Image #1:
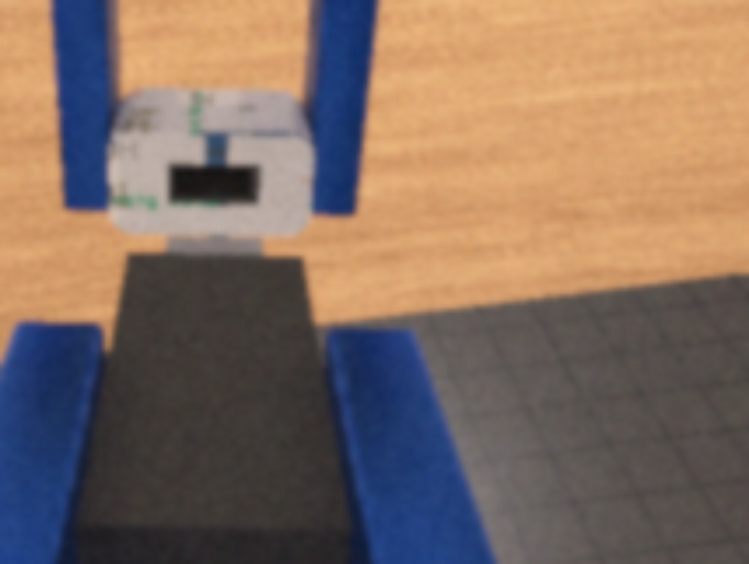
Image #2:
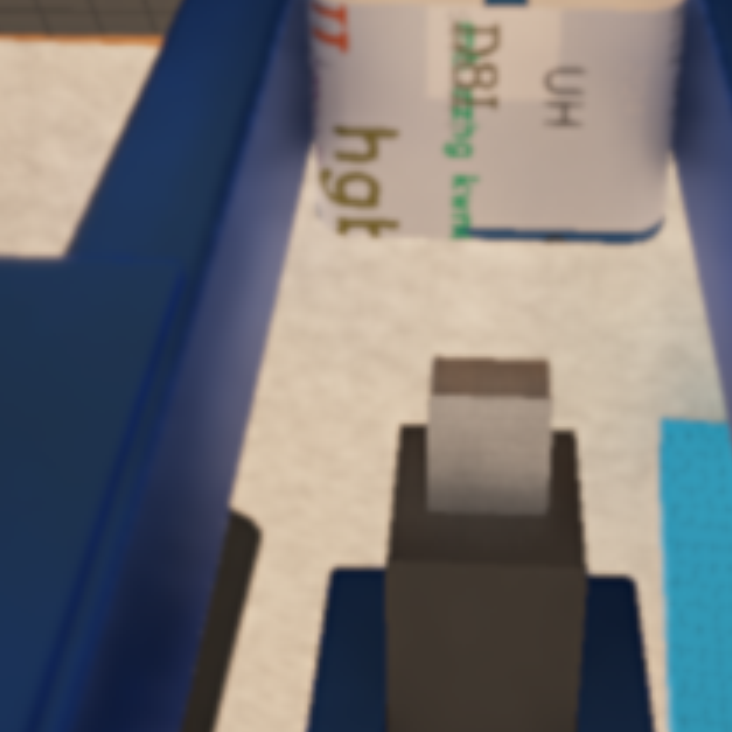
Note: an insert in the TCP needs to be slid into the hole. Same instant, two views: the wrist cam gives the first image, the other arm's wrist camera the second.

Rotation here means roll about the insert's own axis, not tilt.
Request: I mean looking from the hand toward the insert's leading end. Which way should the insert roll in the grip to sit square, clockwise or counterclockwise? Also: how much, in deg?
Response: 0°
